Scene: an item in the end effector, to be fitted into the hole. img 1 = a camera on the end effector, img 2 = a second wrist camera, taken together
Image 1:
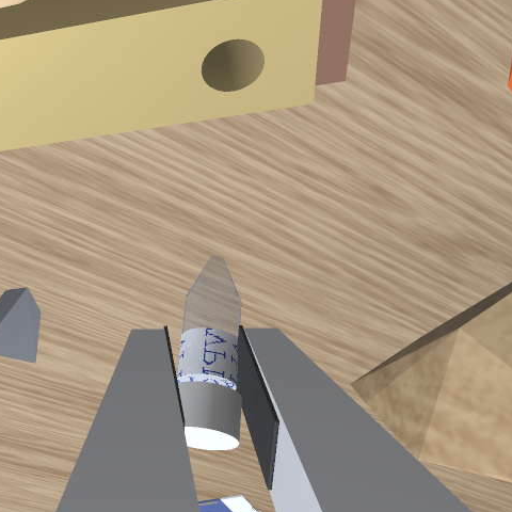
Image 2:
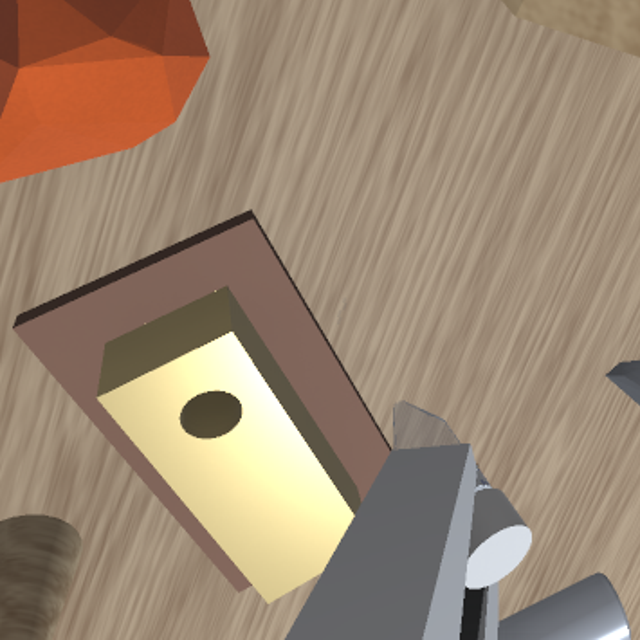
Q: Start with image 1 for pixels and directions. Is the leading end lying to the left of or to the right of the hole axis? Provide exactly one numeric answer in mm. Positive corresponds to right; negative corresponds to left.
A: -9
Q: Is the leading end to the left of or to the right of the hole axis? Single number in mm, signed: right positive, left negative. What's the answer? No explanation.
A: -9
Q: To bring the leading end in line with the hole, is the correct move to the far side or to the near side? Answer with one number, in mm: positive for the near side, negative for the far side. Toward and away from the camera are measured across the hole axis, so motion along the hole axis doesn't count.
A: 32
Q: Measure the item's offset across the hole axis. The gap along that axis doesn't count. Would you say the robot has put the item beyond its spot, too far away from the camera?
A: Yes
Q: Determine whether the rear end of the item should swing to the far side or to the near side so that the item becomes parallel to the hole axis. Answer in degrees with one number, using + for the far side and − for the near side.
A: -6
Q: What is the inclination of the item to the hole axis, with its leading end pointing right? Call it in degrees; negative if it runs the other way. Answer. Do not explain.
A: 12
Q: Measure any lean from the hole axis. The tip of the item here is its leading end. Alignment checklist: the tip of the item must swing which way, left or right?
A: left
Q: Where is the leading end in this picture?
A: (216, 258)
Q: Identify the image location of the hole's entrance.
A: (232, 66)
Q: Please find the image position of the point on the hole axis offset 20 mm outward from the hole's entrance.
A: (249, 138)
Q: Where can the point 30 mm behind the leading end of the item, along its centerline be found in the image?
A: (204, 399)
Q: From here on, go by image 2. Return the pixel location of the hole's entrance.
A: (211, 414)
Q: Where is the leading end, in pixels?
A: (399, 406)
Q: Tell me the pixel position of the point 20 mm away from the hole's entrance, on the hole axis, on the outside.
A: (215, 483)
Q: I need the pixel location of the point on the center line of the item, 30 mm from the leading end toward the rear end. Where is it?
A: (475, 523)
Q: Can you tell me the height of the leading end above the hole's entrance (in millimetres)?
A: 18 mm
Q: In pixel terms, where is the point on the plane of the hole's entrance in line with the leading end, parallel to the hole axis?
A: (379, 356)
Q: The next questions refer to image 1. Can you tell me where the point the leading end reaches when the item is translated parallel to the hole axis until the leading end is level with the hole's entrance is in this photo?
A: (207, 195)
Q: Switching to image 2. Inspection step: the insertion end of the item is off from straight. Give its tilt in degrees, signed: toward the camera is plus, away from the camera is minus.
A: 9°
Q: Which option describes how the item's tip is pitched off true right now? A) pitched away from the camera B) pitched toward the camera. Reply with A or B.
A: B
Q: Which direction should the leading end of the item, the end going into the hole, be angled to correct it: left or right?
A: right
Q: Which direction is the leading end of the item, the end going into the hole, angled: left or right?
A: left
